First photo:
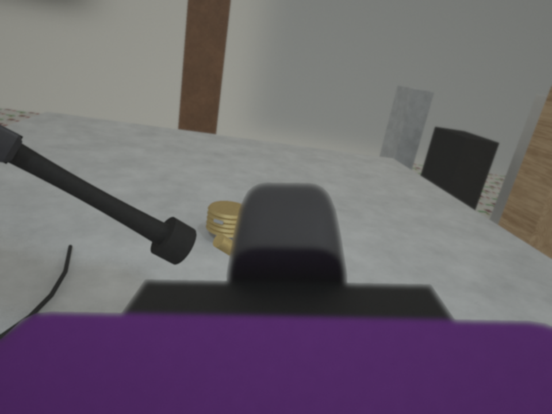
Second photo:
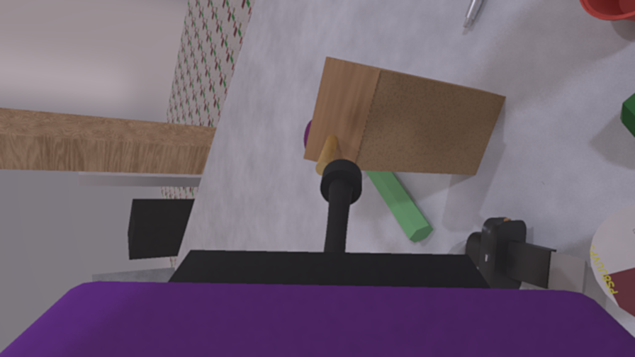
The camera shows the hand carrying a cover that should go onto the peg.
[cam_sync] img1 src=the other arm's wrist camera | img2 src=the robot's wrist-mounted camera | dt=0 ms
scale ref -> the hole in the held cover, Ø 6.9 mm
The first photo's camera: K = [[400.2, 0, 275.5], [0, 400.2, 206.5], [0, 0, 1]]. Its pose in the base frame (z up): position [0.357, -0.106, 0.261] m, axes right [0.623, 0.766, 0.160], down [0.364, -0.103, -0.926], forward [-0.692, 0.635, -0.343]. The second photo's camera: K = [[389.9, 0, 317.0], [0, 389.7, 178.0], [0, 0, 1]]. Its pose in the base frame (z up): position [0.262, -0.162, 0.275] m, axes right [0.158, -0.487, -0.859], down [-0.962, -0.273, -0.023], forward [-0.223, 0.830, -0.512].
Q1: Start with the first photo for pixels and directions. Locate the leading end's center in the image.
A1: (184, 246)
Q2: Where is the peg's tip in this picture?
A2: (218, 240)
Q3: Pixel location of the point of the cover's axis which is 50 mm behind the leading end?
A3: (63, 179)
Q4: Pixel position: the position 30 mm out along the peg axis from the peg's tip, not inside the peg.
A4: (164, 206)
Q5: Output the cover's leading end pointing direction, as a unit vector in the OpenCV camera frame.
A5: [0.70, 0.50, 0.51]
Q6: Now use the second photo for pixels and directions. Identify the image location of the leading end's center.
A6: (342, 176)
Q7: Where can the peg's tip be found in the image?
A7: (322, 168)
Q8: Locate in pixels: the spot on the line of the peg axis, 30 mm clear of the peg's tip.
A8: (314, 192)
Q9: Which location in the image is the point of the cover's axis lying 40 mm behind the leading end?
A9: (336, 234)
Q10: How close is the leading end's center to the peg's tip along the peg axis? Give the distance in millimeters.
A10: 13.8 mm
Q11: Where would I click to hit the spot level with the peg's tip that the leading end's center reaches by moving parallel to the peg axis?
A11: (343, 167)
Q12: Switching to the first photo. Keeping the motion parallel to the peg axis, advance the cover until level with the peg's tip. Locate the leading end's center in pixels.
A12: (208, 260)
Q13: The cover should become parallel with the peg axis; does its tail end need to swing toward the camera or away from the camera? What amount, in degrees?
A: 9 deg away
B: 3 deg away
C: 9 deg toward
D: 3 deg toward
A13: C
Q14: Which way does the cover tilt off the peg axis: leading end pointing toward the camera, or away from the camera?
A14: Toward
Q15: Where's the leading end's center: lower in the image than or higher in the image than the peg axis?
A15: Lower
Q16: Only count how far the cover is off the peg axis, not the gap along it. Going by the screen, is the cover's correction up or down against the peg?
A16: The correction is up on the screen.
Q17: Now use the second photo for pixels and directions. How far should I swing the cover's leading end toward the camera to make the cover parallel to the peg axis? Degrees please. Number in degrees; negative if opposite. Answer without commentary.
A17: -9
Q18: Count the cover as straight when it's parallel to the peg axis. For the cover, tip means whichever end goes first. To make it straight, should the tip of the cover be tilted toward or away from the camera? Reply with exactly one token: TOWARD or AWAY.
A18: AWAY
